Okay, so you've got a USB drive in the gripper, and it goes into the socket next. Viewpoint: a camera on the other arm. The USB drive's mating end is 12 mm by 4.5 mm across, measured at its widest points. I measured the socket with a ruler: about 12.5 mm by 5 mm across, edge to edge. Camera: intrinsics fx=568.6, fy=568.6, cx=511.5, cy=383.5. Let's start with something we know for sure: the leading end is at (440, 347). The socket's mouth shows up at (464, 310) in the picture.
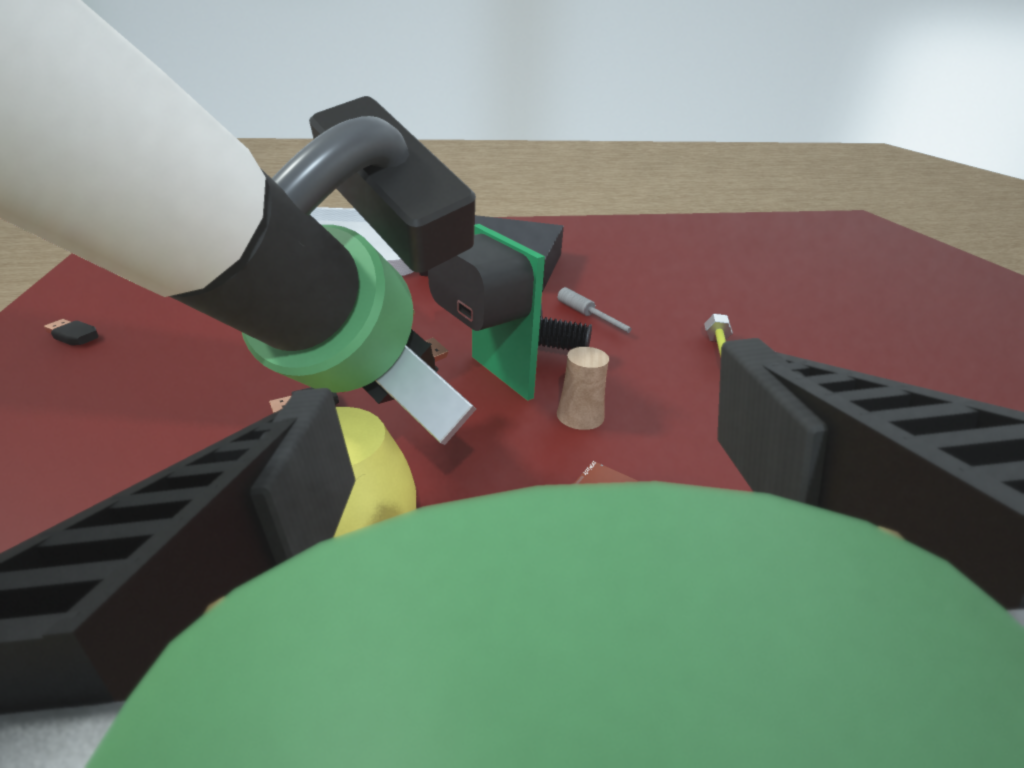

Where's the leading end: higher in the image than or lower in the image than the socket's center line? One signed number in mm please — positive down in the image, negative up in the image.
14.7
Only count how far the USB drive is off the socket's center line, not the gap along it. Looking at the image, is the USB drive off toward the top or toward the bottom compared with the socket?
It's off toward the bottom of the image.
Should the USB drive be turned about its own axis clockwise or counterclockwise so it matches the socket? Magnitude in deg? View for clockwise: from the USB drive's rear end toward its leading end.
Counterclockwise, 17°
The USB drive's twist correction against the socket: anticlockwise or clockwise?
The twist correction is anticlockwise.
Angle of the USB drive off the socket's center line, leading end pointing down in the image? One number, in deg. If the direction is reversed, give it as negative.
-4
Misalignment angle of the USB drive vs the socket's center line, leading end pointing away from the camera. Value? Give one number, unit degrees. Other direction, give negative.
16
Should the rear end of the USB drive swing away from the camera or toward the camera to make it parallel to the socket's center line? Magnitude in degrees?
Away, 16°
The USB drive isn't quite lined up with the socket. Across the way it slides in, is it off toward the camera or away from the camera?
away
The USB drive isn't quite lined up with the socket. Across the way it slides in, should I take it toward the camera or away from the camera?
toward
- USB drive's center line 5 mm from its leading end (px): (433, 350)
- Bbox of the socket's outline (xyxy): [458, 301, 471, 319]
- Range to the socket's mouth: 29.8 cm
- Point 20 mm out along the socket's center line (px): (430, 319)
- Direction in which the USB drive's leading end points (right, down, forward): [0.62, -0.33, 0.71]
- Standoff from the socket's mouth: 15.5 mm
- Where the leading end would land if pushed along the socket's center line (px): (465, 339)
